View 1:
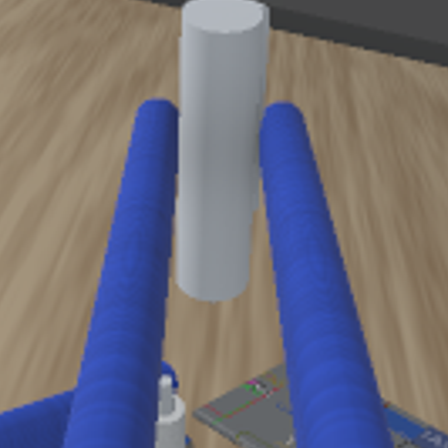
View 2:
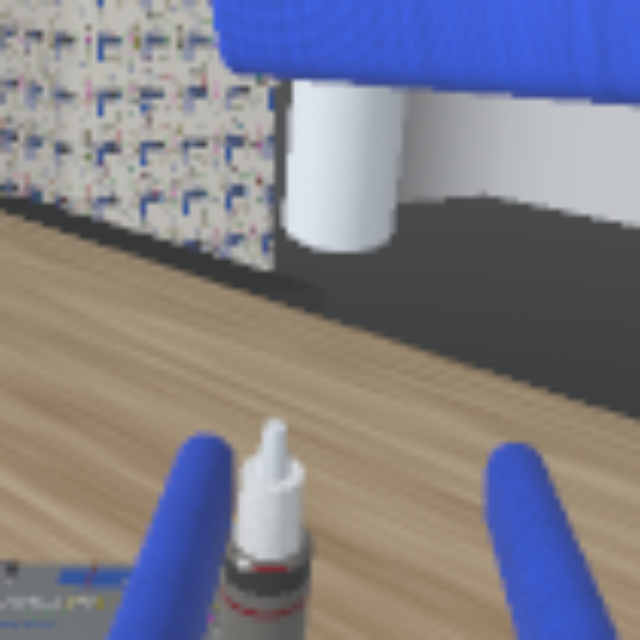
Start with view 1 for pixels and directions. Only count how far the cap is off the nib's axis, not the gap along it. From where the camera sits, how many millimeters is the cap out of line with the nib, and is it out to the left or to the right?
6.3 mm, to the right
